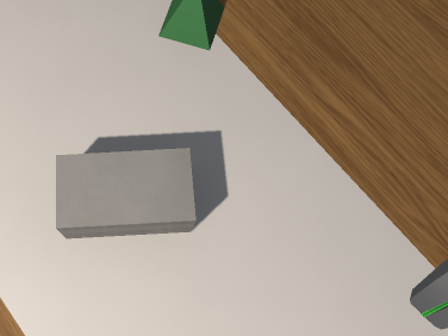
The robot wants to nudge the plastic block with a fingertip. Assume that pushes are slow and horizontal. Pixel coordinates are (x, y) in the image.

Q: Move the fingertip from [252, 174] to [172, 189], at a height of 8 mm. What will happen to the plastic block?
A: It slides along with almost no turn.
